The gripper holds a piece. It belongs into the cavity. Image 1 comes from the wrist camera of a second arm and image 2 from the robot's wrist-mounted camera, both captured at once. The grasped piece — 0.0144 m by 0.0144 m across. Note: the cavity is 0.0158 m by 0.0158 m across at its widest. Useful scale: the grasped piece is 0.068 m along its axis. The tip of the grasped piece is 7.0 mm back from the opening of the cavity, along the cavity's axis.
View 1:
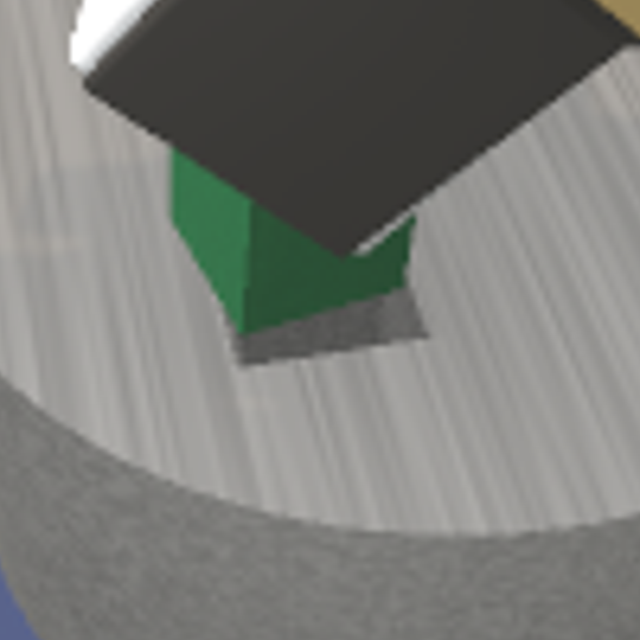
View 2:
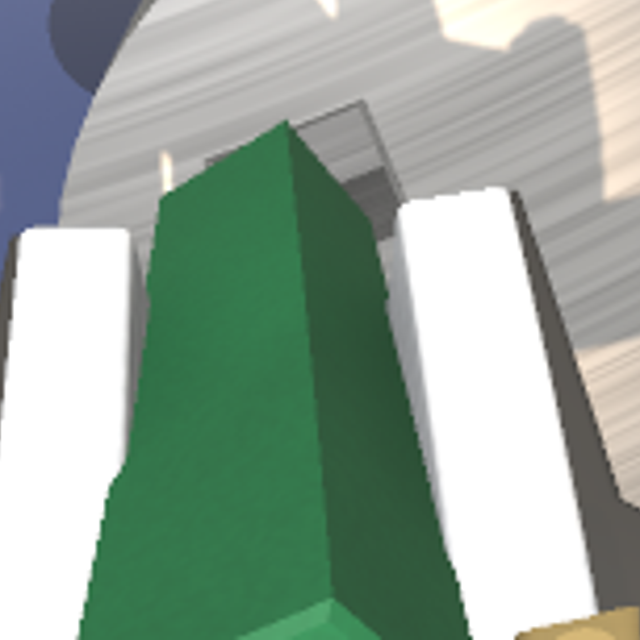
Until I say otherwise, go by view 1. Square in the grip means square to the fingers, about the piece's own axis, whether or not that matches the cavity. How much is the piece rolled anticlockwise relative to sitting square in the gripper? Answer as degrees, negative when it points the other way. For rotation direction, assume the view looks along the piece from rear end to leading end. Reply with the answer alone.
31
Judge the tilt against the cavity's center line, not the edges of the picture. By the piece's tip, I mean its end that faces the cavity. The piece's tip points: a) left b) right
a
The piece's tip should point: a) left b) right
b
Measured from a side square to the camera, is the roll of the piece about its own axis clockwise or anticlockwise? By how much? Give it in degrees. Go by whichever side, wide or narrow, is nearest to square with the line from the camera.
29 degrees anticlockwise
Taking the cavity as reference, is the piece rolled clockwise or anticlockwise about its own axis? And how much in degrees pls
14 degrees anticlockwise
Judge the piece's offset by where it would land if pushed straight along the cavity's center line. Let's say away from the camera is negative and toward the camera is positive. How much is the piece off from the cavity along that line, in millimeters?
+5 mm
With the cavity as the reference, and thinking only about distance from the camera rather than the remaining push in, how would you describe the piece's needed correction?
Further from the camera
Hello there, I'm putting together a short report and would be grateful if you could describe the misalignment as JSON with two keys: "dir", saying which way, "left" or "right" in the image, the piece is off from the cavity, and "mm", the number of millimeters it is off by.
{"dir": "left", "mm": 3}
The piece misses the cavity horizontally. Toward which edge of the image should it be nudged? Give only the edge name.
right
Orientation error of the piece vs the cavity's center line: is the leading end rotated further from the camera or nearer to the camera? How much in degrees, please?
1 degree further
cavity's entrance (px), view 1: (318, 280)
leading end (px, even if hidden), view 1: (284, 258)
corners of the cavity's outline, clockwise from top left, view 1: (212, 232), (385, 207), (429, 330), (244, 359)
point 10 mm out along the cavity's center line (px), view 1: (317, 193)
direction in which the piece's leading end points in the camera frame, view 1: [-0.11, 0.66, 0.75]
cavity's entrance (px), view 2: (313, 200)
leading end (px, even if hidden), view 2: (266, 207)
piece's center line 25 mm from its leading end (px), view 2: (271, 333)
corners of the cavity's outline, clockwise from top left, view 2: (212, 164), (359, 108), (412, 232), (267, 287)
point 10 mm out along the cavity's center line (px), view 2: (319, 233)
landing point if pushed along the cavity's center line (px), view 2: (264, 185)
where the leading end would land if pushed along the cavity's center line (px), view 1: (286, 318)
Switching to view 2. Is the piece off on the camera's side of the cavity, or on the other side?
the camera's side
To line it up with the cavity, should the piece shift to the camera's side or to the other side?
the other side
